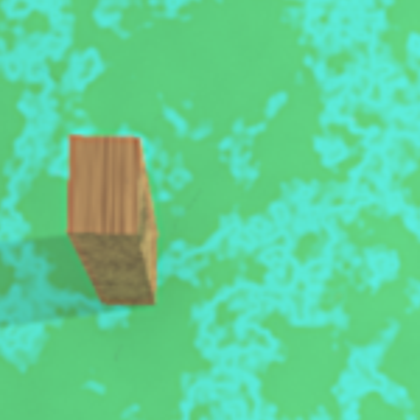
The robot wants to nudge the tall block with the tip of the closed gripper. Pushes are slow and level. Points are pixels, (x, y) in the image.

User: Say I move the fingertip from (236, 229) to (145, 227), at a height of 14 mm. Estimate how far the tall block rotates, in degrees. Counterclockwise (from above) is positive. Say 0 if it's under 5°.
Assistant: 21
